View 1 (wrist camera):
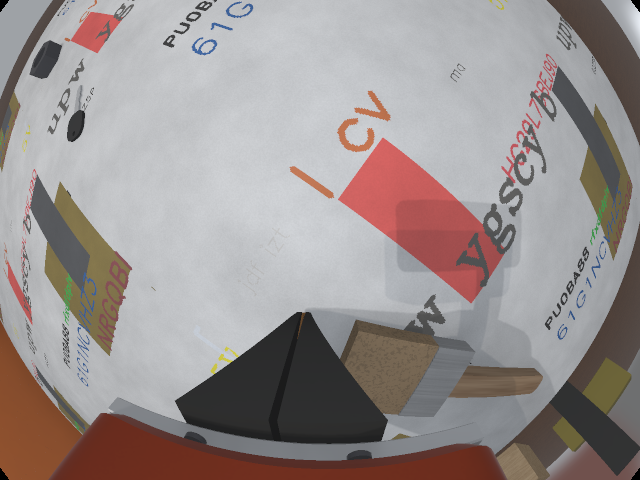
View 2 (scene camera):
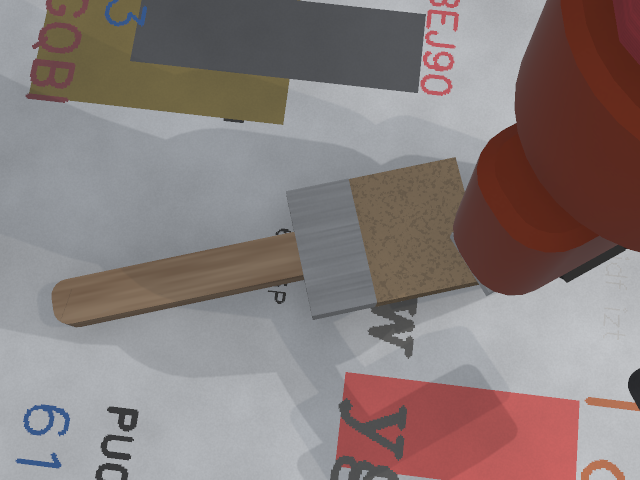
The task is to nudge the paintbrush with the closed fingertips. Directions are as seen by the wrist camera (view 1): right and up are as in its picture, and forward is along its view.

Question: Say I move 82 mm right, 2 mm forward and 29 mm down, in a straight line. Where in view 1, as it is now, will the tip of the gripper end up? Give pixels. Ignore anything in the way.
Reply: (450, 358)

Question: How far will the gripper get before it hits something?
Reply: About 19 mm
